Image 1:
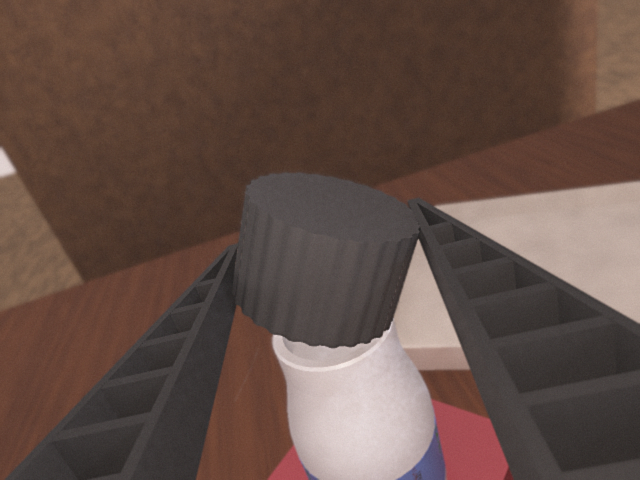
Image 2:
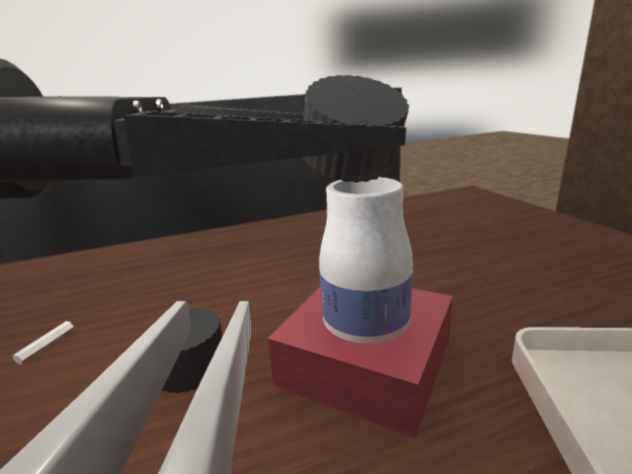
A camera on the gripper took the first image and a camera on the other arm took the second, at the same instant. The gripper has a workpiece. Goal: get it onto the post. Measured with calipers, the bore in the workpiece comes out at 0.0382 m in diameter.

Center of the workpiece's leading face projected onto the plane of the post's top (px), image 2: [348, 186]
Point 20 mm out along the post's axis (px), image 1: [313, 268]
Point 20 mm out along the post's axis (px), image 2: [363, 143]
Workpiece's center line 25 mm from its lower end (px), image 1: [332, 210]
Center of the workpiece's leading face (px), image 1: [313, 296]
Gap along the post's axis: 16.1 mm
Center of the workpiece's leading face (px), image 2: [347, 153]
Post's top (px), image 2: [364, 185]
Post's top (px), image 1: [330, 323]
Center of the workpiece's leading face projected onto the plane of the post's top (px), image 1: [328, 340]
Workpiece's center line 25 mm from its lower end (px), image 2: [356, 103]
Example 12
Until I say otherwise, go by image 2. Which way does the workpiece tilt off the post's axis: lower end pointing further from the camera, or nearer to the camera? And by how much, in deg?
Further, 24°
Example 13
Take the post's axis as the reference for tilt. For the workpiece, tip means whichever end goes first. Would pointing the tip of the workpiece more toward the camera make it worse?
No
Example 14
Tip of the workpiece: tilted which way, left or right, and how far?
11° to the left
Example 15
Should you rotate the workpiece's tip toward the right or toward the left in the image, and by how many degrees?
Toward the right, 11°
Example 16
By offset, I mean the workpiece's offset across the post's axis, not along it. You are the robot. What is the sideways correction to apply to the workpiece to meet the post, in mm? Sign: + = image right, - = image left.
+7.6 mm
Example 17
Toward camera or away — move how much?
0.8 mm away from the camera.
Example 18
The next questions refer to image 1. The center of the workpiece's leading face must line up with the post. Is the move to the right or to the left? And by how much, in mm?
Right, 2.3 mm
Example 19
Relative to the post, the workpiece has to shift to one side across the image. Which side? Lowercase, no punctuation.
right
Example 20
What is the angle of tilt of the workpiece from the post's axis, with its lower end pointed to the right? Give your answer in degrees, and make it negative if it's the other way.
-27
